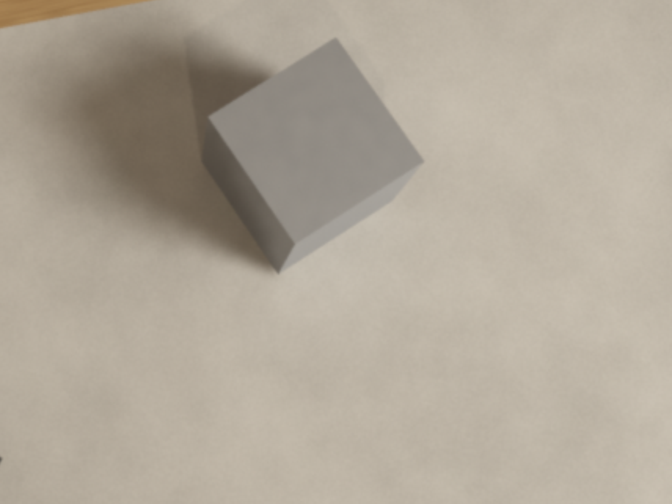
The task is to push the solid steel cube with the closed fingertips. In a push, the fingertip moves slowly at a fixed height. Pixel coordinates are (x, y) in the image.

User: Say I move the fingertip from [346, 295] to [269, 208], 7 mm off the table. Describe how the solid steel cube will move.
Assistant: It slides, and turns clockwise by about 40° (seen from above).
